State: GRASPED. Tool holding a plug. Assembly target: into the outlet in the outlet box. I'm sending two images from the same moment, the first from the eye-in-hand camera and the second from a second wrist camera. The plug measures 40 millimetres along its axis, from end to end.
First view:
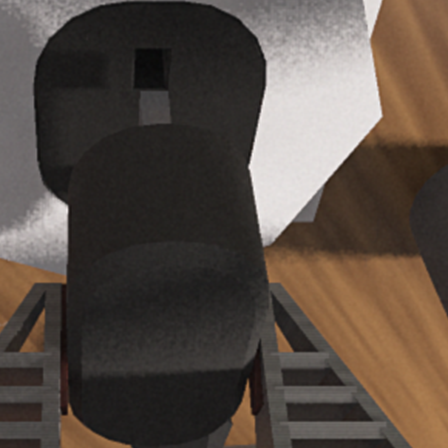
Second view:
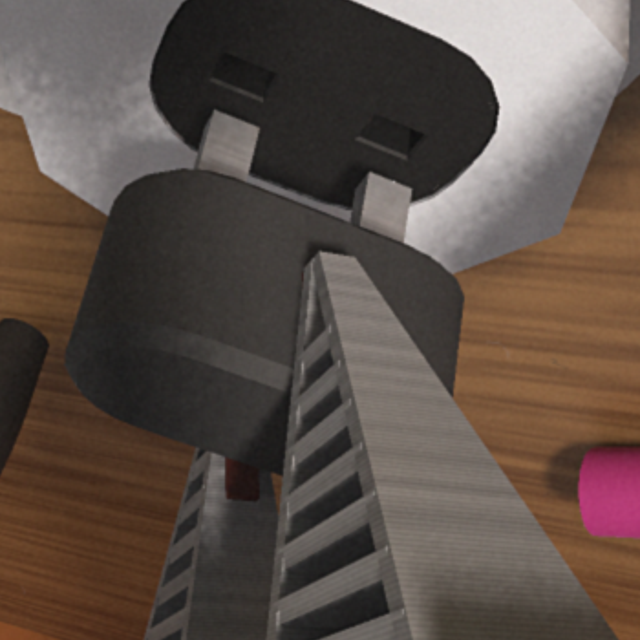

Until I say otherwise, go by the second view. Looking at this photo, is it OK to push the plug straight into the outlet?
Yes. It's lined up and straight, so guide it straight in.
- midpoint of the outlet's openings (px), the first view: x=146, y=126
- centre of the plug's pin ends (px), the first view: x=148, y=162
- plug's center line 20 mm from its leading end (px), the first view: x=154, y=255
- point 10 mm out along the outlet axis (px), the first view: x=149, y=168
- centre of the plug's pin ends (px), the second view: x=309, y=156
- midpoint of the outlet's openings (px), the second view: x=318, y=108
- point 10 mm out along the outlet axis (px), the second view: x=306, y=165
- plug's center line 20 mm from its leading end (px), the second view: x=282, y=280
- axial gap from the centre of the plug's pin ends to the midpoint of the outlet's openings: 8.3 mm
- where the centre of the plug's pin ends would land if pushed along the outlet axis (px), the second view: x=319, y=108
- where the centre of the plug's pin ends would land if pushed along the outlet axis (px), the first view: x=146, y=127
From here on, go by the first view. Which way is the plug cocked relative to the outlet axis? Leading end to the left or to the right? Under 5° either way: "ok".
ok
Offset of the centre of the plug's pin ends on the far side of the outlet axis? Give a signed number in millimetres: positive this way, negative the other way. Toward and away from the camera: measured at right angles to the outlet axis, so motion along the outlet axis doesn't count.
+0.2
